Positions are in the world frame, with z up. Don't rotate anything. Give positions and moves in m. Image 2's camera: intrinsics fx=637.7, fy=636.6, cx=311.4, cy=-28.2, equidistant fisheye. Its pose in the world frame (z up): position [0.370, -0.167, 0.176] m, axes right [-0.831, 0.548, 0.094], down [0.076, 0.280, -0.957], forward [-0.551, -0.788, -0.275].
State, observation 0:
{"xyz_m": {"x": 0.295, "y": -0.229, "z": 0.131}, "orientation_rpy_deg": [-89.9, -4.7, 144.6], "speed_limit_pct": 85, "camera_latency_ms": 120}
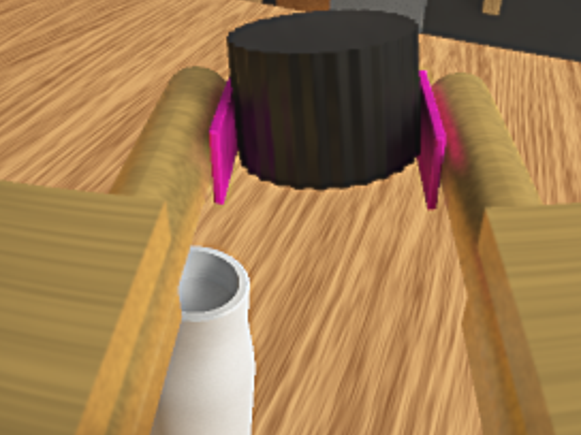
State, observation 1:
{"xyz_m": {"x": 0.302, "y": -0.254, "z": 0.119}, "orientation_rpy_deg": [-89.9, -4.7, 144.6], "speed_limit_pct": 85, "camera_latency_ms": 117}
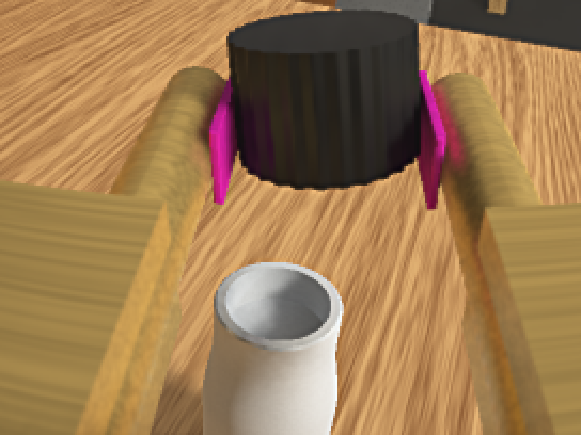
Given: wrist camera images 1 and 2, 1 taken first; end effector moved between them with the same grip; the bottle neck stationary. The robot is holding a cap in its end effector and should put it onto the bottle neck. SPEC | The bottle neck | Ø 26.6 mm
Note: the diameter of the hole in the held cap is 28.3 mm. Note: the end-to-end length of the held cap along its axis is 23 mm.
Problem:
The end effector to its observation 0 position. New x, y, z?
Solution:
{"x": 0.295, "y": -0.229, "z": 0.131}

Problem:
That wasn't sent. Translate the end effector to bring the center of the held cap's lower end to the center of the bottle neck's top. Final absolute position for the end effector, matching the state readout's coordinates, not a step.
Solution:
{"x": 0.312, "y": -0.252, "z": 0.084}
